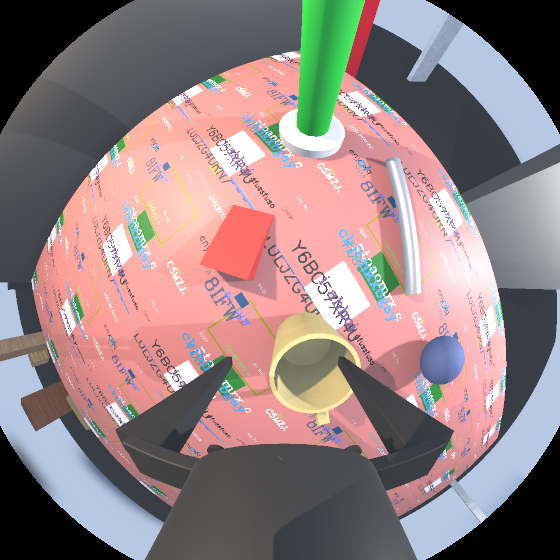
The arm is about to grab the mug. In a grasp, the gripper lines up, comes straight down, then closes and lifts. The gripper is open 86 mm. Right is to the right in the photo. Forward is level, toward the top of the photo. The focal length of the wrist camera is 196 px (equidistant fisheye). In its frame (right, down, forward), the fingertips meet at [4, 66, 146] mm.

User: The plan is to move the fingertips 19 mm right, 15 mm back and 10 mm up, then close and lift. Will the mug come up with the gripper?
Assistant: Yes.

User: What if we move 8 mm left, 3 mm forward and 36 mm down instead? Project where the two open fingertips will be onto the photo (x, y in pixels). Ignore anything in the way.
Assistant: [233, 343] and [320, 344]

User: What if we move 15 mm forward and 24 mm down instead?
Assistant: [238, 335] and [332, 335]
